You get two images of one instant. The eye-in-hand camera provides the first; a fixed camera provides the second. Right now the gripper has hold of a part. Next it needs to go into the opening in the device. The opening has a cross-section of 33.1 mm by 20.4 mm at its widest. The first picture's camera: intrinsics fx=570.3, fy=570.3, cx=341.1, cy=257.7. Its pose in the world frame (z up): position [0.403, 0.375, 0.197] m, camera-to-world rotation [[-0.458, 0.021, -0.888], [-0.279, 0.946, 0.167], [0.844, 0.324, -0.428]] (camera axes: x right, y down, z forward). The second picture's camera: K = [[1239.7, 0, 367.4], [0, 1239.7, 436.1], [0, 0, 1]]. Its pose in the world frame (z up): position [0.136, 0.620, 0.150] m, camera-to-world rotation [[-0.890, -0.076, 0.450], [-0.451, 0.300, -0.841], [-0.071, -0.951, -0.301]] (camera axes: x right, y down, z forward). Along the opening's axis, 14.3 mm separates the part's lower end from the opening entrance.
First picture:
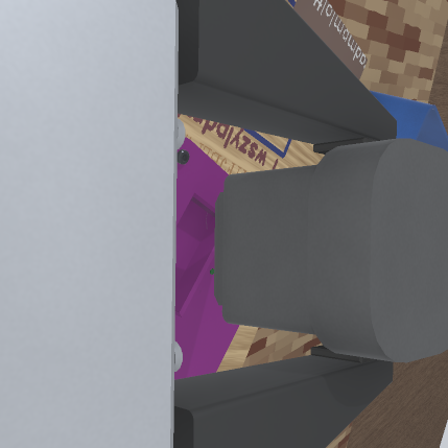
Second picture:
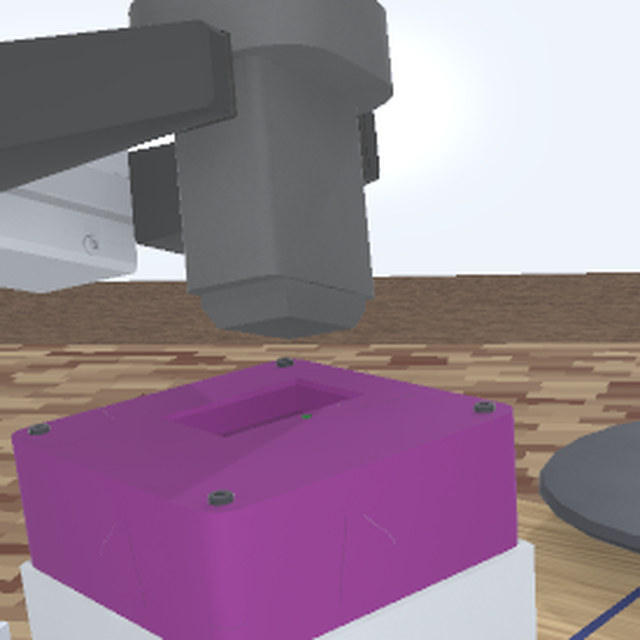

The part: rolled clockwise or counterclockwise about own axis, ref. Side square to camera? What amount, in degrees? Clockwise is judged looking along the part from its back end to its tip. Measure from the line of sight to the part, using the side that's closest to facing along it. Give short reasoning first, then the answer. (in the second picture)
Across its tip, its midline runs from (255, 334) to (322, 322)
Square to the camera, that would run from (249, 331) to (328, 325)
So it's rolled about 31° clockwise
So: Clockwise, 31 degrees

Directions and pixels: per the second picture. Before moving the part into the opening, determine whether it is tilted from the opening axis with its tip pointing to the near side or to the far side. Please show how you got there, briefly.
If it were straight, the part would be seen about 78° from end-on
It's seen about 99° from end-on
Its back end leans 99 - 78 = 21° to the far side, so its tip points to the near side
So: Near side

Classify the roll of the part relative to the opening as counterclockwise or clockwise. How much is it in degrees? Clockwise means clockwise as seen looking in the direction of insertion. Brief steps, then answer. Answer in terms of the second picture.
Across its tip, its midline runs from (255, 334) to (322, 322)
Matched to the opening, that would run from (266, 335) to (312, 321)
So it's rolled about 22° counterclockwise
So: Counterclockwise, 22 degrees

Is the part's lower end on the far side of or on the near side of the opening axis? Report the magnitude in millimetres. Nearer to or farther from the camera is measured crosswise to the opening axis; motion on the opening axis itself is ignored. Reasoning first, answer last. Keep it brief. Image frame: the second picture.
The second picture: tip at (288, 328), opening at (263, 405)
The first picture: tip at (235, 249), opening at (187, 257)
Let g be the gap along the axis, d the offset away from the second picture's camera, and s the offset to the right in the second picture
s ≈ 6.6 mm
In the second picture it looks 15.0 mm out along the axis: 0.96 g + 0.27 d = 15.0
In the first picture it looks 11.6 mm out along the axis: 0.77 g - 0.48 d + 0.41 s = 11.6
Solving: g = 14.4 mm, d = 4.5 mm
So: Far side, 4.5 mm

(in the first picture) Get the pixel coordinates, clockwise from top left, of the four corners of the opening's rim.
(194, 196), (229, 223), (181, 313), (140, 296)

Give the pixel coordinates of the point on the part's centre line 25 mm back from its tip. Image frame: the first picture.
(297, 249)

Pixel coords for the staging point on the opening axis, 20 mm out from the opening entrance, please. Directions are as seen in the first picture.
(237, 279)

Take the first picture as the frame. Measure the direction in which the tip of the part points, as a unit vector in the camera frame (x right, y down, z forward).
[-0.79, -0.02, 0.62]

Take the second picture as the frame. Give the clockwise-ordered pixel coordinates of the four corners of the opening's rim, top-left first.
(166, 416), (296, 379), (358, 394), (226, 435)

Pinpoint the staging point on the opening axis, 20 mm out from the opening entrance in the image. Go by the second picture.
(253, 308)

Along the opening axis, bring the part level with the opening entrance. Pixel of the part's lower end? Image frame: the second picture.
(295, 396)

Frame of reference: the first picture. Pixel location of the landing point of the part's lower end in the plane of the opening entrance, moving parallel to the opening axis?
(200, 234)
